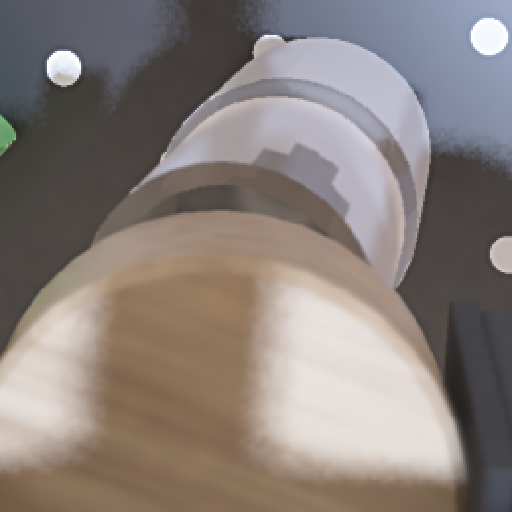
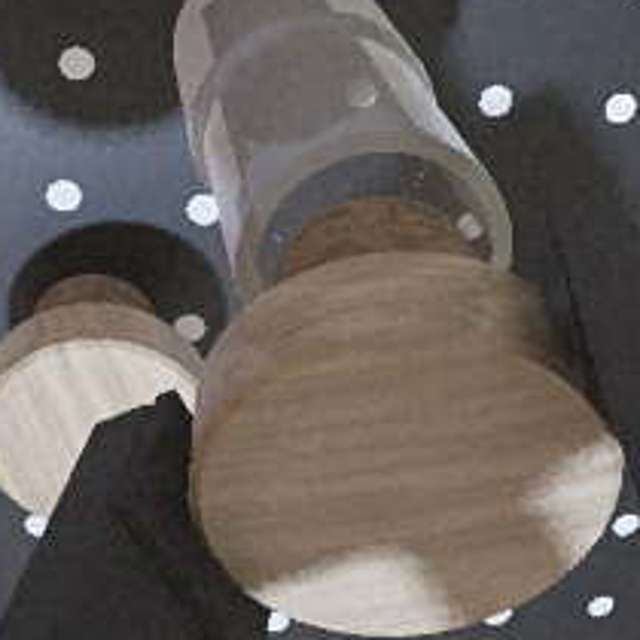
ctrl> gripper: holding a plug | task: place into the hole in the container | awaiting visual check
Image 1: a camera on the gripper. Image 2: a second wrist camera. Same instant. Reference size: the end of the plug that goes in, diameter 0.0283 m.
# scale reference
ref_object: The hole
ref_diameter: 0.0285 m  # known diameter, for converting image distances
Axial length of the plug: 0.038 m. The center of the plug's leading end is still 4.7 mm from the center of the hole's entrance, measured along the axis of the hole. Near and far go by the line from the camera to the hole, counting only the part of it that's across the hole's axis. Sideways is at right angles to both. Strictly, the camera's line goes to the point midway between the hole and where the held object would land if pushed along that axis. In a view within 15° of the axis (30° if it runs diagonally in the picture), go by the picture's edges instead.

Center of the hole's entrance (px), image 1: (226, 314)
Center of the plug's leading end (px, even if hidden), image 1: (228, 329)
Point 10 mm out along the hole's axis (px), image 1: (208, 348)
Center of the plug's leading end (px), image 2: (377, 284)
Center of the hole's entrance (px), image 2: (376, 260)
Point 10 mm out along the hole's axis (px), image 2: (395, 300)
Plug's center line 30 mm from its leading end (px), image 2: (401, 447)
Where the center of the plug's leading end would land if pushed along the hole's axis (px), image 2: (369, 266)
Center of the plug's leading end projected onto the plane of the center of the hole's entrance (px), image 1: (236, 314)

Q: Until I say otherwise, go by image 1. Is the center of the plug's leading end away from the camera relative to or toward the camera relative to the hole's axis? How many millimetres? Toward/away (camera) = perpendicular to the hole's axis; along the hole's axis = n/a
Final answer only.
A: Toward, 0.6 mm

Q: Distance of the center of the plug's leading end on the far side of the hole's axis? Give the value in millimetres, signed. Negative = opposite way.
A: -0.6

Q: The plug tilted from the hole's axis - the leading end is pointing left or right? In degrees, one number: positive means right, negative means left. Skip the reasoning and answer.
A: -8

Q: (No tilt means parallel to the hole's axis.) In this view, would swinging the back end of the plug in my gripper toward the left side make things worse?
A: No

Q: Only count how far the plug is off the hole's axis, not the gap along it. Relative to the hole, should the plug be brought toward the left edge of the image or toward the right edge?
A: It should be brought toward the left edge.

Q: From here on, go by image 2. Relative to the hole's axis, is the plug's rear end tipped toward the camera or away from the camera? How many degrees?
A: Away, 1°
